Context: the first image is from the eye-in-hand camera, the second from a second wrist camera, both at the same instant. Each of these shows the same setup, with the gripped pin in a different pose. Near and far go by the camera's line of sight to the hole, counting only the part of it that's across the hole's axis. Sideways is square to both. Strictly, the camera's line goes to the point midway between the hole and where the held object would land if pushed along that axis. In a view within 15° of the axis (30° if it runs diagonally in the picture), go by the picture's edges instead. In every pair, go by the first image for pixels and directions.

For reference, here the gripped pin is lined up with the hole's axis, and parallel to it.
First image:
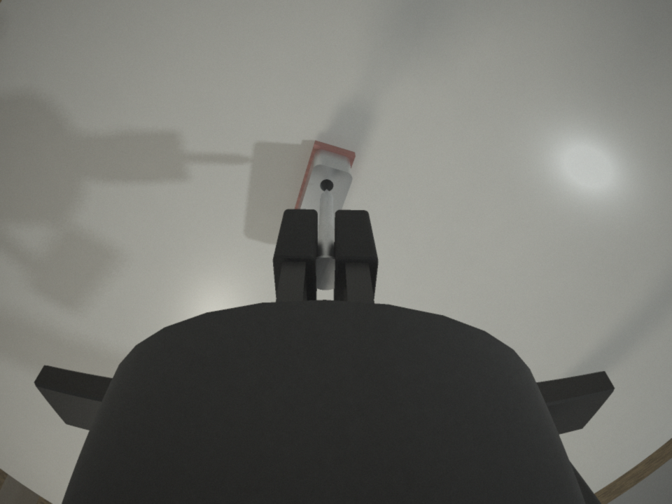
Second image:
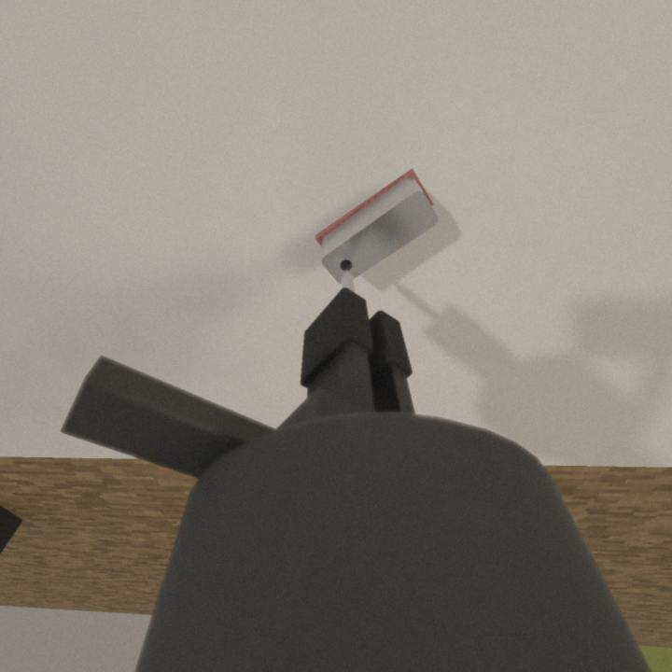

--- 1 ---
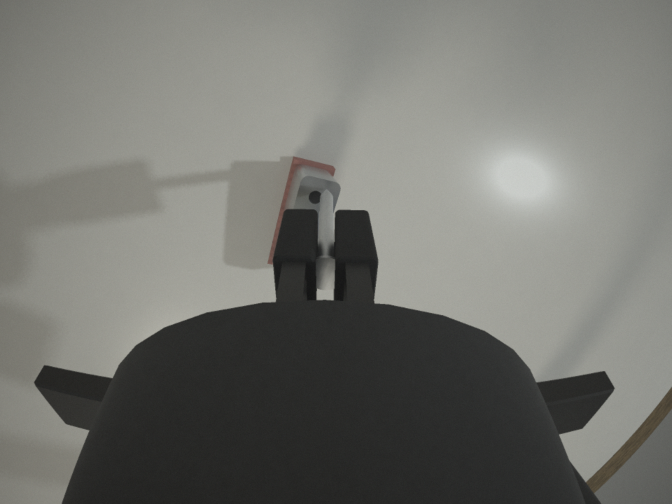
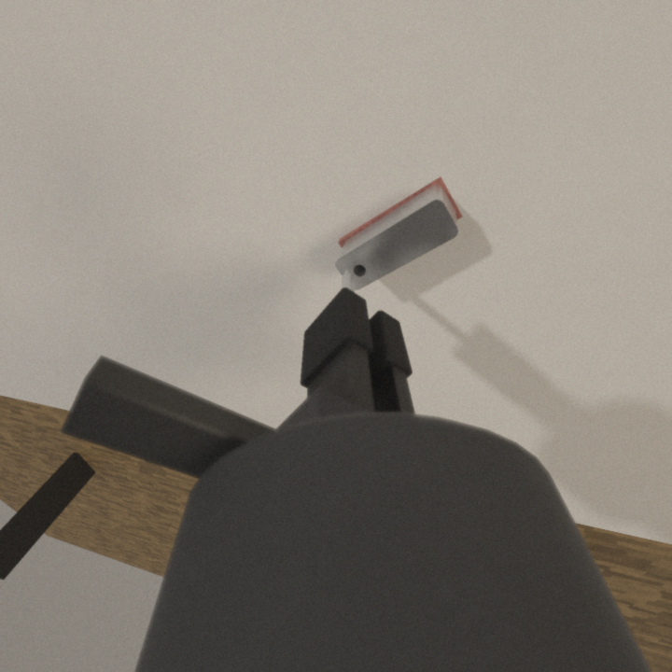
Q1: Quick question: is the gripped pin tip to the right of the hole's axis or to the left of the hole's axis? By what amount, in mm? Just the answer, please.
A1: Right, 5.7 mm
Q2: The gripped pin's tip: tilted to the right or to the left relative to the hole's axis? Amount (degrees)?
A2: Right, 13 deg
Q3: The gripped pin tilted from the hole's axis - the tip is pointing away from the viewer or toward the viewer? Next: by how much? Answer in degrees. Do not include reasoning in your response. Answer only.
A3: 0 deg
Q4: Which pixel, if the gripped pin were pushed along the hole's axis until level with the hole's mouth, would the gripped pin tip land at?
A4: (326, 189)

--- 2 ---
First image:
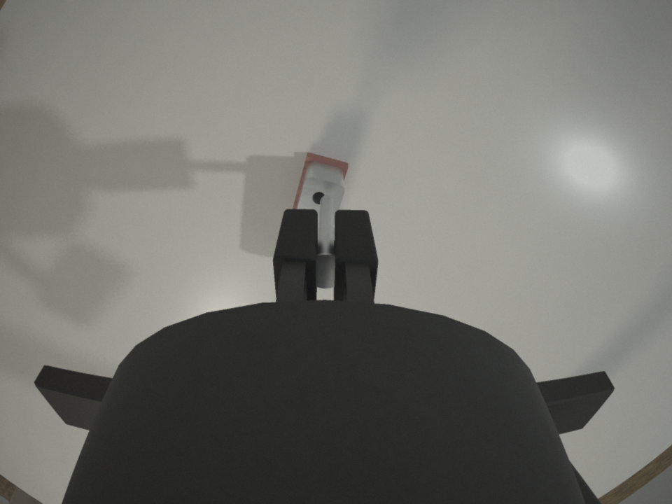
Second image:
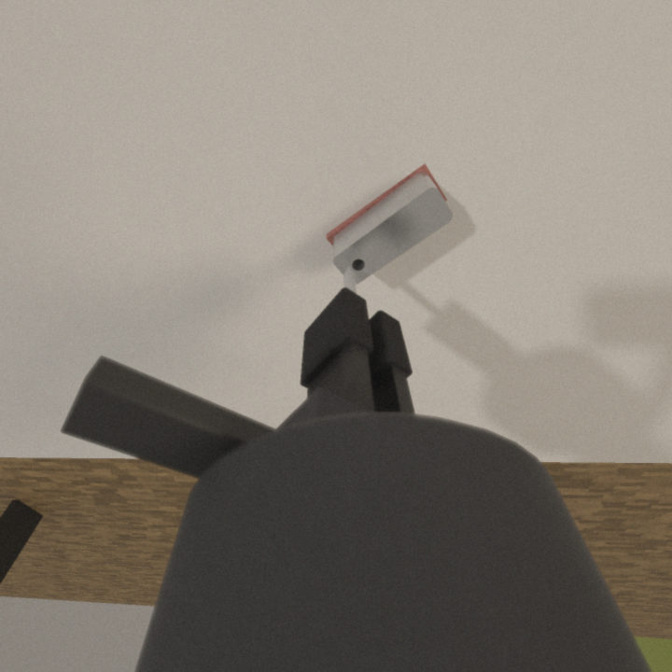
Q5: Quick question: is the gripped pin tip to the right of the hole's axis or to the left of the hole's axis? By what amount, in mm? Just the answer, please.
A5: Right, 3.3 mm
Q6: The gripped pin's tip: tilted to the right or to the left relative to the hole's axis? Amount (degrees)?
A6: 0 deg
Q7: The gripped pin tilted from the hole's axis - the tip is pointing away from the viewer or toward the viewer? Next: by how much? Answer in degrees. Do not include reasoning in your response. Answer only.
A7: Away, 2 deg
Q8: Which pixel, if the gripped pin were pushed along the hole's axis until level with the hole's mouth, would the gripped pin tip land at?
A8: (327, 192)

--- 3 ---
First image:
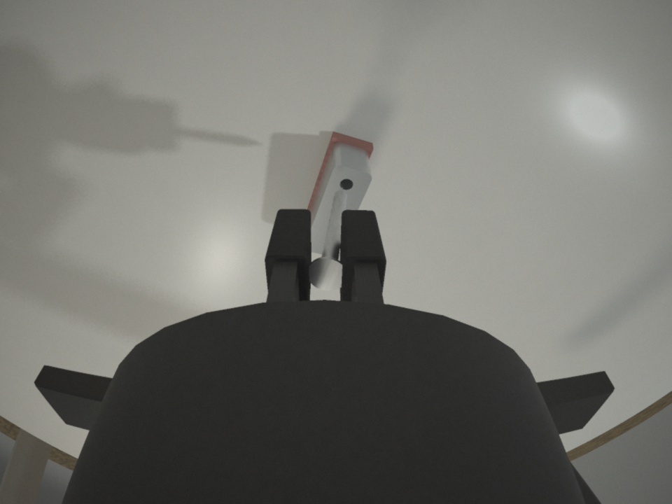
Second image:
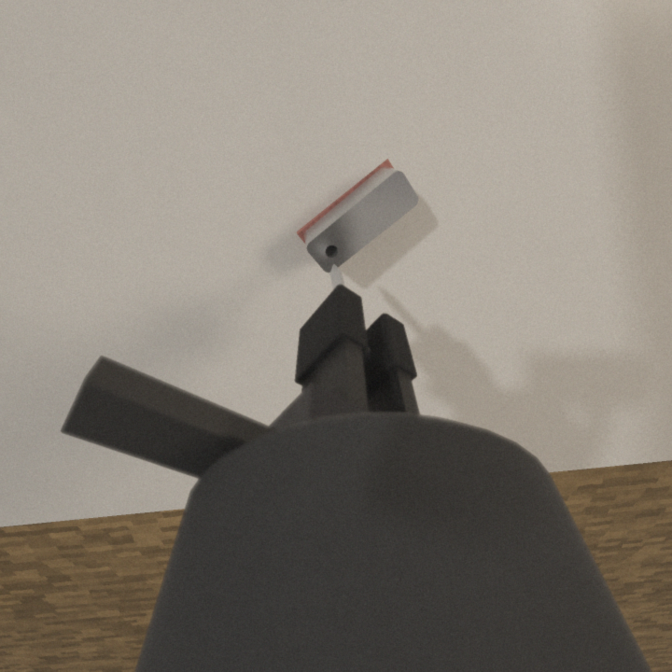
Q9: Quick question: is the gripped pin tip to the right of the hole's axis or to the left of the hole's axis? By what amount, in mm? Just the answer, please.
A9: Left, 2.1 mm
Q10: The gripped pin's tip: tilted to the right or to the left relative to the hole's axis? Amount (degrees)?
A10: Right, 5 deg
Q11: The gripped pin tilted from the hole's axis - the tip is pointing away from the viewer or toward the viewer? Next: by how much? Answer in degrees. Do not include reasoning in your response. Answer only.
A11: Away, 10 deg
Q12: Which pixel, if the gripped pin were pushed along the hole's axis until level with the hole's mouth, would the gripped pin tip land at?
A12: (341, 178)
